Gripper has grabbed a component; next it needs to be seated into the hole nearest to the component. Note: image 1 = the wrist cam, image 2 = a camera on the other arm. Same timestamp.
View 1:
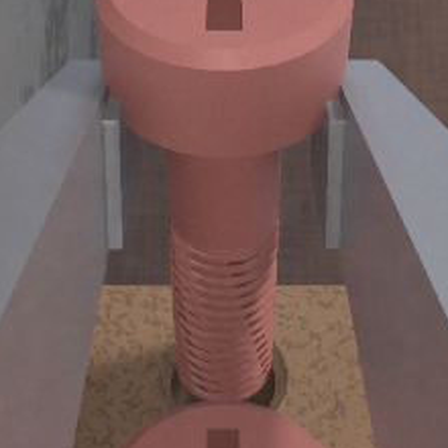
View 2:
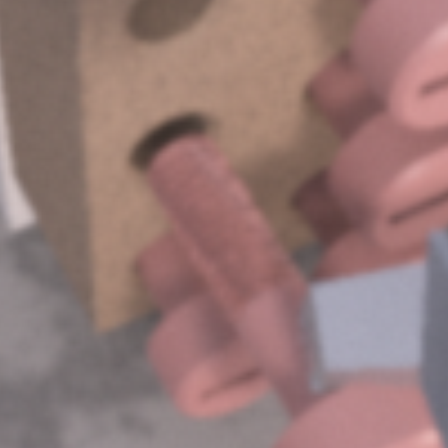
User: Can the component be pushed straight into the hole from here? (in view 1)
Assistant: Yes. It's lined up and straight, so guide it straight in.
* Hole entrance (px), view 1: (223, 374)
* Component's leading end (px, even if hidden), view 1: (223, 362)
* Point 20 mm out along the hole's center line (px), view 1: (223, 299)
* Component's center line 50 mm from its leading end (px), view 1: (223, 144)
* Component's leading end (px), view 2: (180, 162)
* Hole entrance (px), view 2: (173, 149)
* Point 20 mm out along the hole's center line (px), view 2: (220, 225)
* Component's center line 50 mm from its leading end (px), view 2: (307, 363)
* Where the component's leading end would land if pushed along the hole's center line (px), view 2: (172, 149)
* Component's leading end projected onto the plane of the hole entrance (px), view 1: (223, 374)
